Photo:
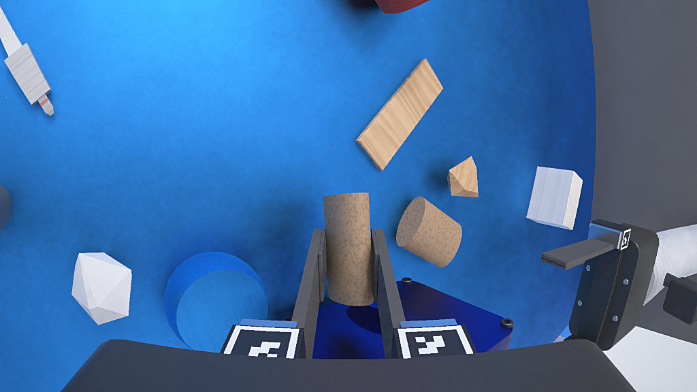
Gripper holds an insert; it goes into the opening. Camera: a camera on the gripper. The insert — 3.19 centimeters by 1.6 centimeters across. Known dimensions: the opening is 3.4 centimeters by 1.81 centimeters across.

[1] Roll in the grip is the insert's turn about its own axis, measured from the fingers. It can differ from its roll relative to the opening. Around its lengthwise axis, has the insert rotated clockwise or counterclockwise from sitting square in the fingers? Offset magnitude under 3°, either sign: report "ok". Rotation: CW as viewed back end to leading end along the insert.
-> counterclockwise
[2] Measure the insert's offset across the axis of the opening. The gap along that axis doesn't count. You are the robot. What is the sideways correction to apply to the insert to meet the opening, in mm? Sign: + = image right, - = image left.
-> +10.3 mm
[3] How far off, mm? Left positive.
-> 10.3 mm
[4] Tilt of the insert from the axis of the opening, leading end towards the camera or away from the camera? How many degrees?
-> 14° towards
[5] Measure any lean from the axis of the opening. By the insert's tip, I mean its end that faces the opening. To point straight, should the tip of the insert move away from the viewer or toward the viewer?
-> away
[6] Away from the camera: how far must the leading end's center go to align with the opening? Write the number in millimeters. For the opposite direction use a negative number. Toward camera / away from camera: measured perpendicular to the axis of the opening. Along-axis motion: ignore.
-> 8.4
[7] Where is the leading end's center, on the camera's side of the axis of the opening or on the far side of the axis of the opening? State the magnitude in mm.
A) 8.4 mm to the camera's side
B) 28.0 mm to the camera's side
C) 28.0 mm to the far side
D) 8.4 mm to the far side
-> A
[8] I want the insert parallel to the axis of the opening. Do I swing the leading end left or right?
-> left
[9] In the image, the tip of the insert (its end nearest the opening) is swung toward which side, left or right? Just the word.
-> right
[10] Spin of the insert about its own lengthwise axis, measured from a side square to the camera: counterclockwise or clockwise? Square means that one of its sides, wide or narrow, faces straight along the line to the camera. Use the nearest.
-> counterclockwise
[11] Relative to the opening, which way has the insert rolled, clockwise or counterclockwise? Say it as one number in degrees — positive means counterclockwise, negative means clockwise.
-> -12
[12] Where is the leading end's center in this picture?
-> (349, 298)
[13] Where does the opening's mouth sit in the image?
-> (372, 319)
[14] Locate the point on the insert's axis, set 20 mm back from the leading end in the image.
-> (347, 252)
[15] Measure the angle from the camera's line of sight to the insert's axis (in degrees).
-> 77
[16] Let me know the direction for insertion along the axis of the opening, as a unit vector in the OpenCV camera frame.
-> [0.01, 0.98, 0.19]
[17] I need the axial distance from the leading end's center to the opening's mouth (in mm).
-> 15.6
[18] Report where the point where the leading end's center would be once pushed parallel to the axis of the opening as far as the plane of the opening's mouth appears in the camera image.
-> (350, 328)
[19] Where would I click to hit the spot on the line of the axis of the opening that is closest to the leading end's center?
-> (373, 289)
